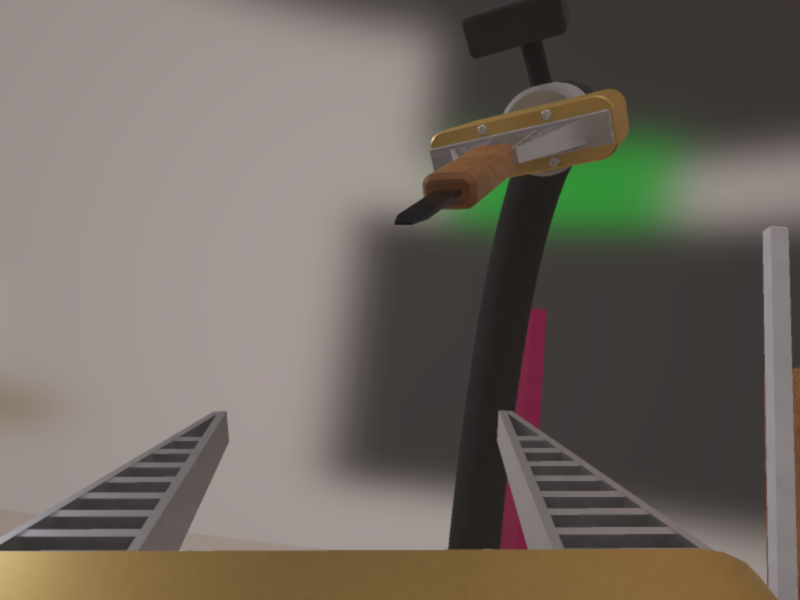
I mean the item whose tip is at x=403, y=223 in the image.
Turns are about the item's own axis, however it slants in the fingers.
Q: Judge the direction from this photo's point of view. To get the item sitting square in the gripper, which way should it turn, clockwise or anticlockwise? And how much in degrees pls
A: Anticlockwise, 9°
